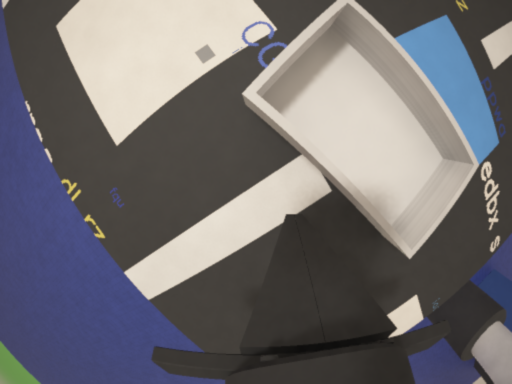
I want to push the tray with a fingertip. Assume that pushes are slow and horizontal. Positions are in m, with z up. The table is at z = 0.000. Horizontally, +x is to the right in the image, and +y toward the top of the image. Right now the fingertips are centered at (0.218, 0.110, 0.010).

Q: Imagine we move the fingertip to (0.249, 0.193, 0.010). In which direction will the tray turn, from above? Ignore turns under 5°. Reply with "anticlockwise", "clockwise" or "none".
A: clockwise
